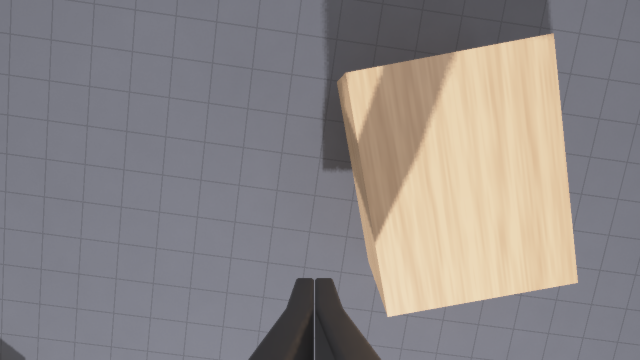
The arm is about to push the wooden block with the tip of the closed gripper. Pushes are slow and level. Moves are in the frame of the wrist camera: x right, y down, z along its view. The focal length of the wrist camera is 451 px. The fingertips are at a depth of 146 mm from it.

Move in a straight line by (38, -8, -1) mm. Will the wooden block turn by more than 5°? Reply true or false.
true

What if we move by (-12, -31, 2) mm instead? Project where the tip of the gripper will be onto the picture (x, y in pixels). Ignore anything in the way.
(277, 212)
